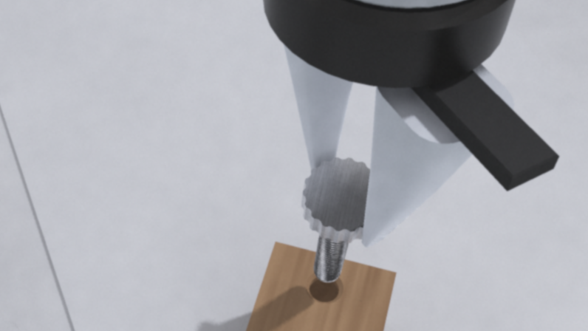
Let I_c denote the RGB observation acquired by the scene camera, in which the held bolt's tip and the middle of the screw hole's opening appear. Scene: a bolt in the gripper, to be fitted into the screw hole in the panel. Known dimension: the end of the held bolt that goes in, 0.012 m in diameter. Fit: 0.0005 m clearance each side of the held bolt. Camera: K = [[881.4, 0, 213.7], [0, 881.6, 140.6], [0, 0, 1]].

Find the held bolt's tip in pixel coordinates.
(327, 270)
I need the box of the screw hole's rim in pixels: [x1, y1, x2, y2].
[309, 274, 339, 300]
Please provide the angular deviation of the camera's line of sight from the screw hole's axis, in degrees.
30.6
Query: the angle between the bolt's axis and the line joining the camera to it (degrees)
20.7
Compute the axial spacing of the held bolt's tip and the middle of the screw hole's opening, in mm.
15
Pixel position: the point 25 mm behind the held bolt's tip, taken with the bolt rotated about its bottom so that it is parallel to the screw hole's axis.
(331, 237)
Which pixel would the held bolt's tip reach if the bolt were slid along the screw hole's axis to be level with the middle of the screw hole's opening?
(324, 287)
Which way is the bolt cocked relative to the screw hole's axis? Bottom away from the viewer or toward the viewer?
away
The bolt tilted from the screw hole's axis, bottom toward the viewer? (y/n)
no
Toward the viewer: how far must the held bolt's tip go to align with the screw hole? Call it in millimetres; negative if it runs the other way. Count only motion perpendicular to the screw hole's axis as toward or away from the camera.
0
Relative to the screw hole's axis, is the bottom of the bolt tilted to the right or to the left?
left
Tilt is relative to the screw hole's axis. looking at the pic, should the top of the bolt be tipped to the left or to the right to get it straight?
left
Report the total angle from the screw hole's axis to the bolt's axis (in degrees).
11.1
